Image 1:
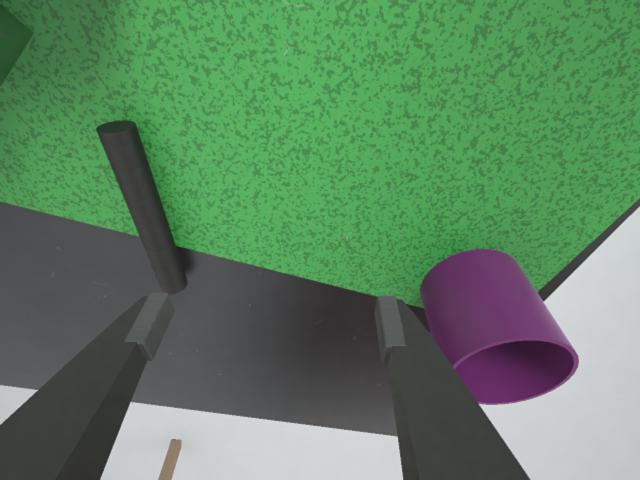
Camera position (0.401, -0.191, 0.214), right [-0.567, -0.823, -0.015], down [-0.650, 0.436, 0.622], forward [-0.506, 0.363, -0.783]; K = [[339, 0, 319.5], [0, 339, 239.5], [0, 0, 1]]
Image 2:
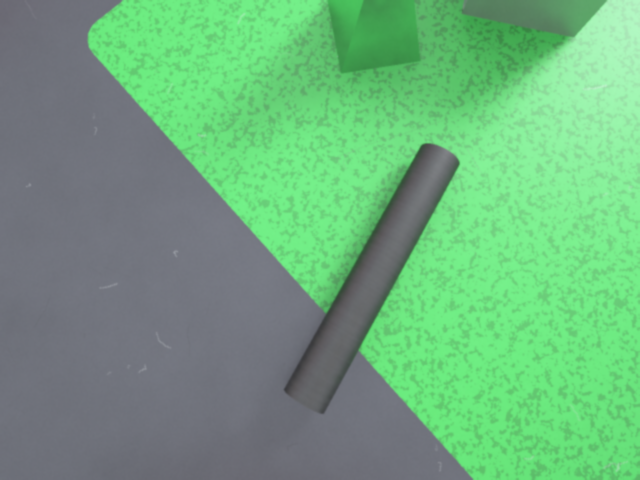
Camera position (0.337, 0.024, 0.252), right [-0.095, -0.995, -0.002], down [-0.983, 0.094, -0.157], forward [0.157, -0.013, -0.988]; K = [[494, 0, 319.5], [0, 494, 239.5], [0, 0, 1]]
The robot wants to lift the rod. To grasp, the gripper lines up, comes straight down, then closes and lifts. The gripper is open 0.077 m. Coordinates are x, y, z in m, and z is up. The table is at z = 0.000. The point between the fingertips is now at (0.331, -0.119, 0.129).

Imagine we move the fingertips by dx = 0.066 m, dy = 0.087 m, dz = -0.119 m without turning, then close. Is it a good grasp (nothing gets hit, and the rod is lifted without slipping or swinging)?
Yes
